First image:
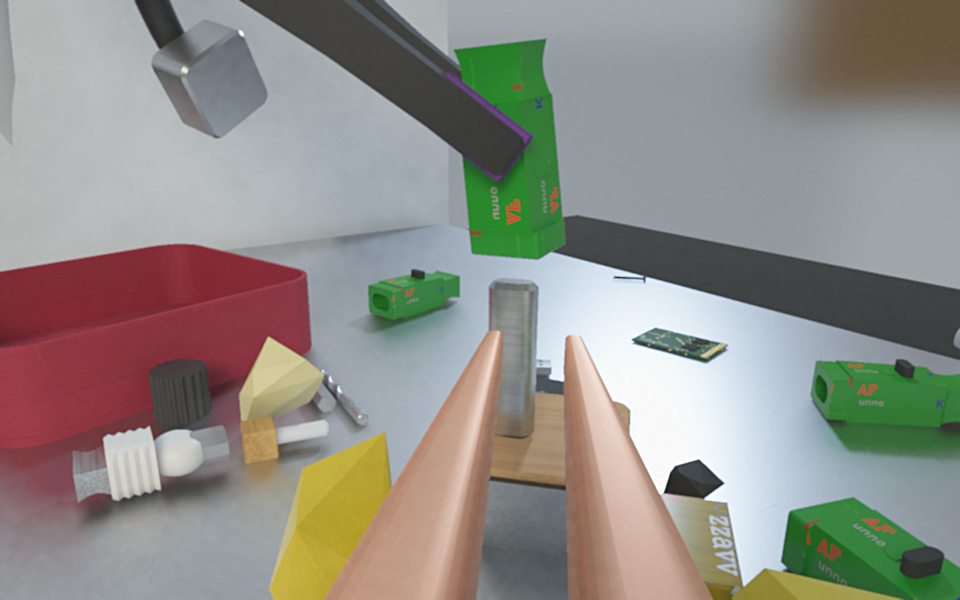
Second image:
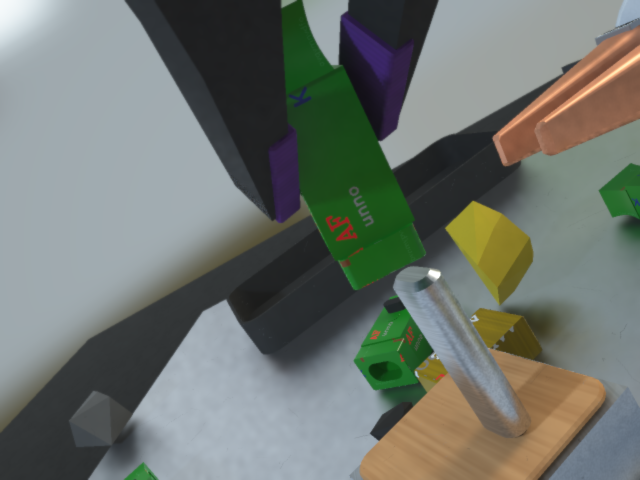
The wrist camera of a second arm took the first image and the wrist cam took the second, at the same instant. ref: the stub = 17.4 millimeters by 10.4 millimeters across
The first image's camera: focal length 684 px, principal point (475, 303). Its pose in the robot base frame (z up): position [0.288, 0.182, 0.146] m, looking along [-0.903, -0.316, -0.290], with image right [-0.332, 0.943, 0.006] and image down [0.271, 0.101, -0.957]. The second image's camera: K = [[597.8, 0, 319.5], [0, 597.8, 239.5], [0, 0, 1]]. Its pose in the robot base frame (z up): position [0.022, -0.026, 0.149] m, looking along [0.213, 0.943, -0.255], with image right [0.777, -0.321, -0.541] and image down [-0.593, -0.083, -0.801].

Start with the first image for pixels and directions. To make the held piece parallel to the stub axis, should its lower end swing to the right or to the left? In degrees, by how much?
6 degrees left

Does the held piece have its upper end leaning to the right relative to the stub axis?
no

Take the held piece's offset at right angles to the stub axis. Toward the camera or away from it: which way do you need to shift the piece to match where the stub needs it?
Toward

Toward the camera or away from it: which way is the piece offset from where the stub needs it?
Away

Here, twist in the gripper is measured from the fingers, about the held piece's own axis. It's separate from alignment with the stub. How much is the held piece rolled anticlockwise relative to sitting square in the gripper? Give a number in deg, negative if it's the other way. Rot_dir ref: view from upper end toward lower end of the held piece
-21

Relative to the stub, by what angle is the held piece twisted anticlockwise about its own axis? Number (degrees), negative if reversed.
-21

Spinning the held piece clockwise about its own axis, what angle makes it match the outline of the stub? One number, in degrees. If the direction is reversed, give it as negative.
-21

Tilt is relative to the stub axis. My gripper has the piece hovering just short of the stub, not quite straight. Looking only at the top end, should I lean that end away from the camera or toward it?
Away from the camera.

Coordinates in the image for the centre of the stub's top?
(513, 281)

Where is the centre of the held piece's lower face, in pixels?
(518, 248)

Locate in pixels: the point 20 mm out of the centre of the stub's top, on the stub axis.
(515, 223)

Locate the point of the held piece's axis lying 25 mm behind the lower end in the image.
(512, 176)

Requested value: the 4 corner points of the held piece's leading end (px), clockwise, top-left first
(469, 254), (500, 238), (567, 242), (538, 260)

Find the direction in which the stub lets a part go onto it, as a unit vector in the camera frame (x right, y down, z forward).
[-0.01, 0.96, 0.29]

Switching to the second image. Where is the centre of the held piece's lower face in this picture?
(378, 256)

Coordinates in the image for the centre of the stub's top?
(412, 274)

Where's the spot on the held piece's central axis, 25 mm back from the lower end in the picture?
(339, 174)

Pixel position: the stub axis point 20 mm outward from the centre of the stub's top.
(374, 215)

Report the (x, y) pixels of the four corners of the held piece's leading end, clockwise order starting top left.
(336, 258), (398, 226), (427, 254), (355, 292)

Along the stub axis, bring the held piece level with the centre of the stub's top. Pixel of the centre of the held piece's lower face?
(397, 286)

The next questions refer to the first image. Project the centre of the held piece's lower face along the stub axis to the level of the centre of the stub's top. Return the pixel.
(517, 277)

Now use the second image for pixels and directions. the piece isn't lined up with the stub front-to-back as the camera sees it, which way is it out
forward, toward the camera

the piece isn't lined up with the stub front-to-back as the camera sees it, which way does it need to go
back, away from the camera
